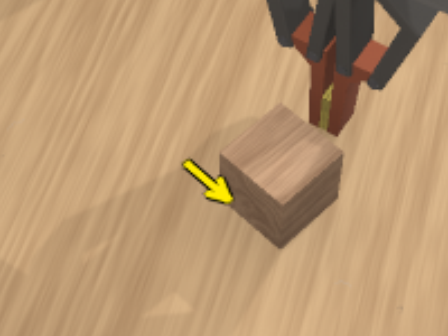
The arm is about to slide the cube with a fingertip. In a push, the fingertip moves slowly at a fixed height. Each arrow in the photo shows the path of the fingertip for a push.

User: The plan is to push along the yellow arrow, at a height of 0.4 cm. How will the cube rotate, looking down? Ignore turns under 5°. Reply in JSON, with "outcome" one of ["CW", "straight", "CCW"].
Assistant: {"outcome": "CCW"}
